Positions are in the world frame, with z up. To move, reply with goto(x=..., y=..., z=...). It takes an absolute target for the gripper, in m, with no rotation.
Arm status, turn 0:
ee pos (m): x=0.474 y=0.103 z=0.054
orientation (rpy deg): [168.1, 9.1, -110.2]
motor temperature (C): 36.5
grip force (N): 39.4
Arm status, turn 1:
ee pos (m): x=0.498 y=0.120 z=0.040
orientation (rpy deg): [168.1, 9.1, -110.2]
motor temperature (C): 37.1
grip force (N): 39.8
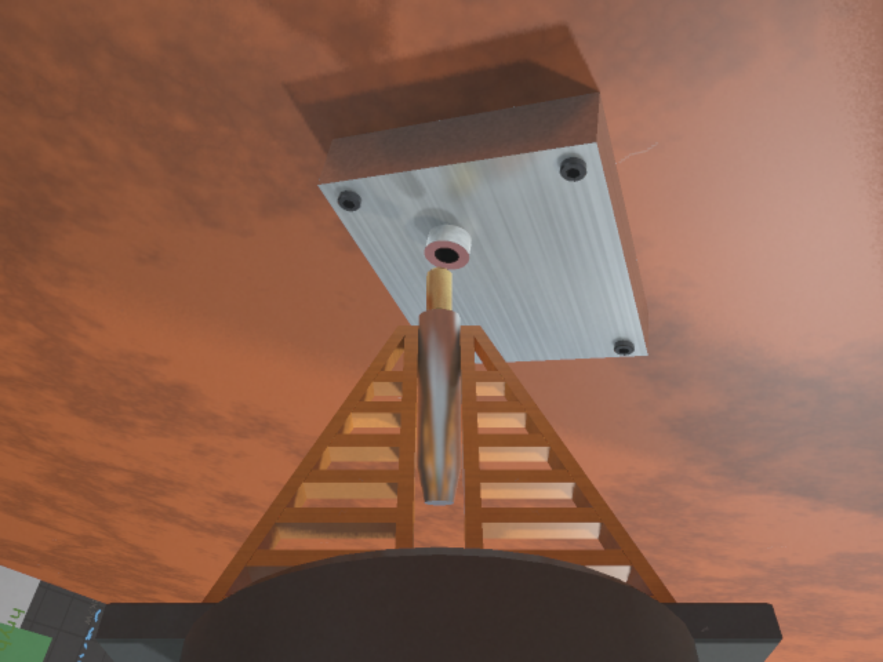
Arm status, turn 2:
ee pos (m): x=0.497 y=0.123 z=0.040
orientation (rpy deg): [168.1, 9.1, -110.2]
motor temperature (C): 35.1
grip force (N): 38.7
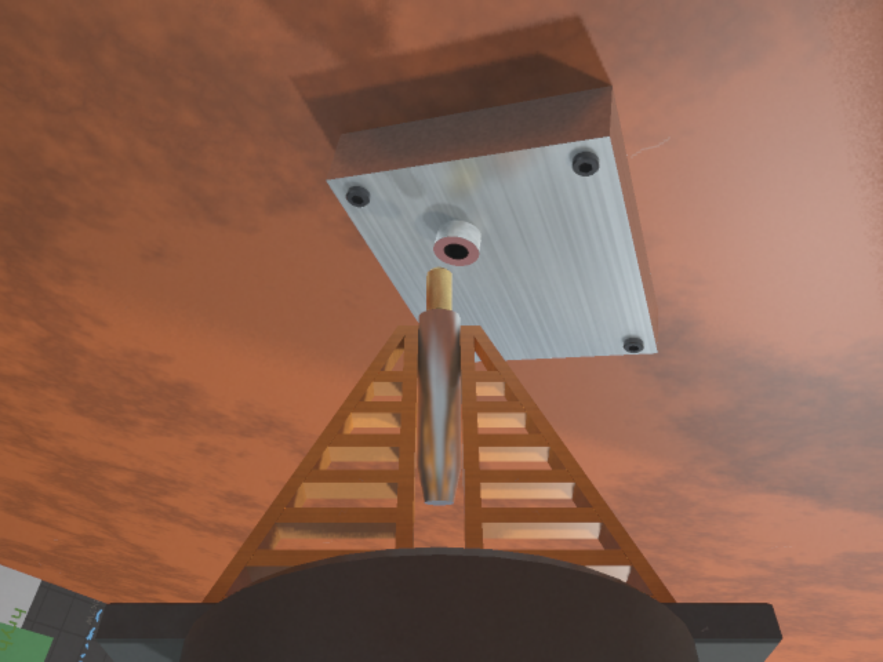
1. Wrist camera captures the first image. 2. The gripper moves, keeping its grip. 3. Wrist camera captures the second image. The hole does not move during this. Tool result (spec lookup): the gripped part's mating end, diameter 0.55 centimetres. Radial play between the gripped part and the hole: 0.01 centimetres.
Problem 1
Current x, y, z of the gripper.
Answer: x=0.497 y=0.123 z=0.040
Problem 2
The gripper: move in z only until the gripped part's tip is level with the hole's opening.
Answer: goto(x=0.497, y=0.123, z=0.033)
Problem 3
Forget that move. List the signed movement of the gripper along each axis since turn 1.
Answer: x=-0.001 y=0.003 z=0.000
